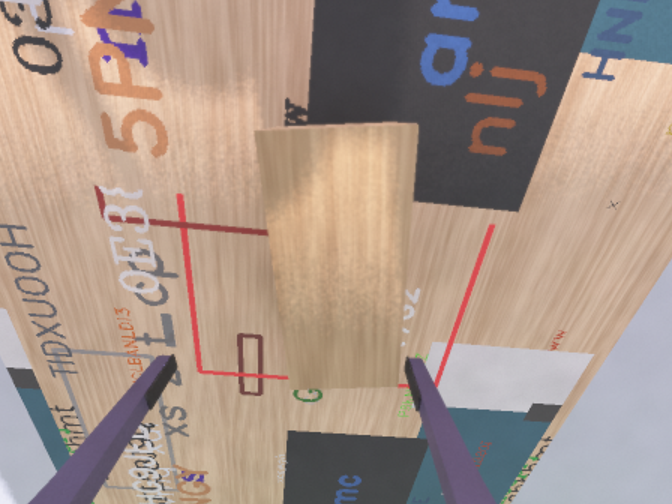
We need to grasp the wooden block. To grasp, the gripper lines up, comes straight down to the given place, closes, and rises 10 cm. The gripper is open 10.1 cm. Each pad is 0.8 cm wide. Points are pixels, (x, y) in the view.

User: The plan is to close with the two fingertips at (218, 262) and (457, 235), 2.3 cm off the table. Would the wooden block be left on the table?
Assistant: No.
